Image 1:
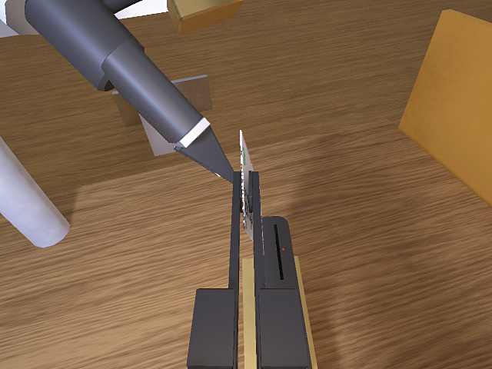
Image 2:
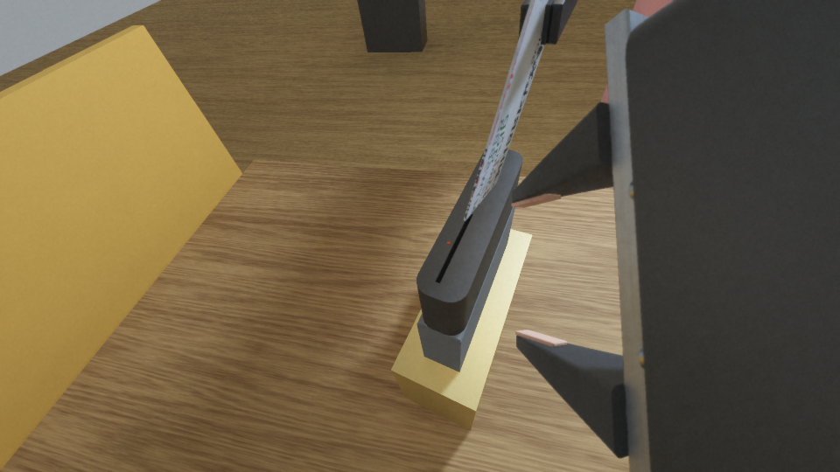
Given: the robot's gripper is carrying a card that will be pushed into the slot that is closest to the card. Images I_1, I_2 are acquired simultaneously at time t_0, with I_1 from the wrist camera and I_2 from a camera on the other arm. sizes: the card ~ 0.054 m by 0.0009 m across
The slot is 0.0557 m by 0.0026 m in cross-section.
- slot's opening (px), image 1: [278, 249]
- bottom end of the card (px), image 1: [261, 219]
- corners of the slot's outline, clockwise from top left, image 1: [273, 224], [276, 223], [283, 279], [280, 279]
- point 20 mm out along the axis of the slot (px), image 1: [278, 236]
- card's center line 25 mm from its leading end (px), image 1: [257, 210]
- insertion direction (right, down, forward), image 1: [0.07, 0.70, 0.71]
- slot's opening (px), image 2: [455, 245]
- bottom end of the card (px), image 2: [482, 199]
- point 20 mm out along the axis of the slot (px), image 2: [455, 223]
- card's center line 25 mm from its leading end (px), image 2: [498, 149]
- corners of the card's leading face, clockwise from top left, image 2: [494, 182], [496, 183], [466, 220], [464, 219]
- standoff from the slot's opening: 4.44 cm
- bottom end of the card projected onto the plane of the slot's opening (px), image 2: [477, 252]
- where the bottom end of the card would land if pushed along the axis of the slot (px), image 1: [262, 250]
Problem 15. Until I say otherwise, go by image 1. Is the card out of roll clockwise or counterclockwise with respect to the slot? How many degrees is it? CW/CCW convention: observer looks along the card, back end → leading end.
2 degrees clockwise
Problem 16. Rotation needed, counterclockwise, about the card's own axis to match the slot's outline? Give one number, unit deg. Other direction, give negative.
2
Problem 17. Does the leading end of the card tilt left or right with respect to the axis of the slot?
right
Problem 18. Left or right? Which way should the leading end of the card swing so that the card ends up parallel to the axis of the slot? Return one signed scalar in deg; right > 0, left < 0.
-5
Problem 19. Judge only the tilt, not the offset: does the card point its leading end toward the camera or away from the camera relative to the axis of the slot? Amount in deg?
23 degrees away
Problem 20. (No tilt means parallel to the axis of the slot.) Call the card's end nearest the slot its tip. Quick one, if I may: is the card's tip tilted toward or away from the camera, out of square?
Away
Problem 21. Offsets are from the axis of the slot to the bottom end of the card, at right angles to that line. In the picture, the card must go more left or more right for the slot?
More right
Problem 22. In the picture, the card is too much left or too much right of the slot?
Too much left
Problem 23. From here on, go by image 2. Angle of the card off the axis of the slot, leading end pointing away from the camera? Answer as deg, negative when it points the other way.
-19
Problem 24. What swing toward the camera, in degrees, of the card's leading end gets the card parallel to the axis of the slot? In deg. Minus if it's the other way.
-19
